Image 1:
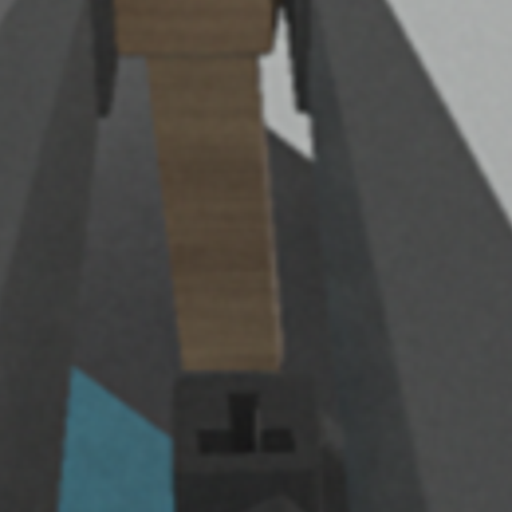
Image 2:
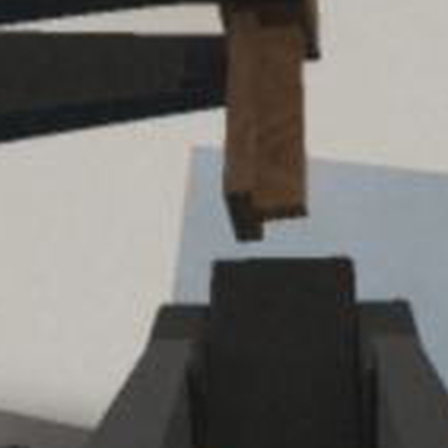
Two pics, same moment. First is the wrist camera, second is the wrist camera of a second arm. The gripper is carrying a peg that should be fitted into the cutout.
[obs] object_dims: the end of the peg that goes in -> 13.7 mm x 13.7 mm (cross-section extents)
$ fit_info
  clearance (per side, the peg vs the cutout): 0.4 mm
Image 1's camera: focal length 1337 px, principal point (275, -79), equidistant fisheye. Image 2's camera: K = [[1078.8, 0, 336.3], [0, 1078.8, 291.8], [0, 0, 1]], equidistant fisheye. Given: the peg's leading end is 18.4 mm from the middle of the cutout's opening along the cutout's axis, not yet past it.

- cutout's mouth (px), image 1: (244, 421)
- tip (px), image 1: (236, 342)
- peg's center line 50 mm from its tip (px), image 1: (207, 38)
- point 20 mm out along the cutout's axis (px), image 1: (243, 322)
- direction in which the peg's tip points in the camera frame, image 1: [0.06, 0.93, 0.36]
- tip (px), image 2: (267, 215)
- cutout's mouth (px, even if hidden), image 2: (284, 298)
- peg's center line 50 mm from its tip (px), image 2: (269, 39)
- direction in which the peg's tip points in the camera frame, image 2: [0.04, 0.78, -0.62]
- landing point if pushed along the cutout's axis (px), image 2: (267, 302)
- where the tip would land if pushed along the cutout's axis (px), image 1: (238, 433)
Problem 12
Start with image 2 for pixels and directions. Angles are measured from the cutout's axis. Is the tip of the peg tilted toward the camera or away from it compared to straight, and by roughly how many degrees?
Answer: Toward the camera, 4°
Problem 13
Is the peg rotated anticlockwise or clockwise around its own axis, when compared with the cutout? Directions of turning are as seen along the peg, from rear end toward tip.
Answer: clockwise
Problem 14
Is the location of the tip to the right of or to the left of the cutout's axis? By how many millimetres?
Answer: left, 2.8 mm
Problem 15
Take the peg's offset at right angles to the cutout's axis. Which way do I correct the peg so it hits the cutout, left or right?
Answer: right
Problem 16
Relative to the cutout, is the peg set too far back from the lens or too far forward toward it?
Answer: Too far back from the lens, 1.1 mm.
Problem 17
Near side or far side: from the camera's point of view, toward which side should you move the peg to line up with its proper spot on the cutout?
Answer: Near side
